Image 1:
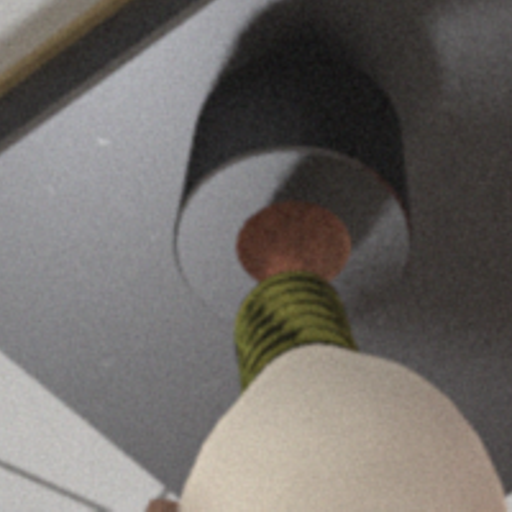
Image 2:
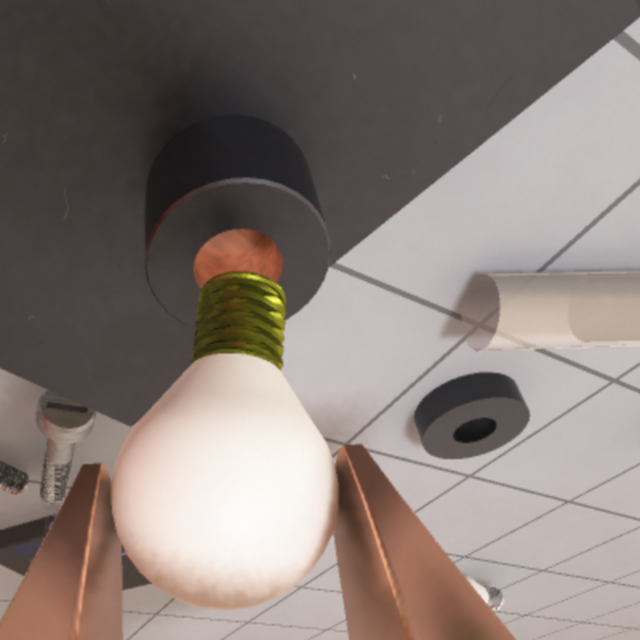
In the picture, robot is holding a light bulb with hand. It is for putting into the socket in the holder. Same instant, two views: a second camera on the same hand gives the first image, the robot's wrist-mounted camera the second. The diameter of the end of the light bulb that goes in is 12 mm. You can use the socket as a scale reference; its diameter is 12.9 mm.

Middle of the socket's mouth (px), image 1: x=293, y=247
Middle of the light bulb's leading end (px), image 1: x=288, y=321
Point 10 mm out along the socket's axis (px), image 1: x=289, y=326
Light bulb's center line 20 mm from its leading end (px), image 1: x=325, y=478
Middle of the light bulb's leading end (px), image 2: x=243, y=296
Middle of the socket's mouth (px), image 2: x=238, y=268
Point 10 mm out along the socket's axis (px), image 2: x=244, y=316
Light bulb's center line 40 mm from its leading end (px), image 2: x=214, y=604
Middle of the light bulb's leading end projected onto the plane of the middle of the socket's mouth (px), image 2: x=238, y=259
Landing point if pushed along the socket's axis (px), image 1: x=291, y=258
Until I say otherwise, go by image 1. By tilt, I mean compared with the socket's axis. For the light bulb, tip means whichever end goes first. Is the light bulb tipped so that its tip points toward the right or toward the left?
Its tip points toward the left.
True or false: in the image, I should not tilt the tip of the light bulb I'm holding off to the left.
True
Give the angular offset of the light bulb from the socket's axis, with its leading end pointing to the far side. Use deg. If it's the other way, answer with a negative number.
14
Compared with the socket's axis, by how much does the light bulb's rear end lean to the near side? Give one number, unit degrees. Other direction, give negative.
14
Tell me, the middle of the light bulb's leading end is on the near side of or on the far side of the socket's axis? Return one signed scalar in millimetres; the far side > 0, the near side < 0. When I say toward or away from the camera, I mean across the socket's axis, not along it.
1.6
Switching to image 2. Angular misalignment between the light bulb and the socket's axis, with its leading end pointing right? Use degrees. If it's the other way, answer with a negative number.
11
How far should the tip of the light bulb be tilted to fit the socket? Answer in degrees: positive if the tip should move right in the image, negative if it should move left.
-11°
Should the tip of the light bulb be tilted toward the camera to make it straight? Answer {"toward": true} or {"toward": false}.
{"toward": false}
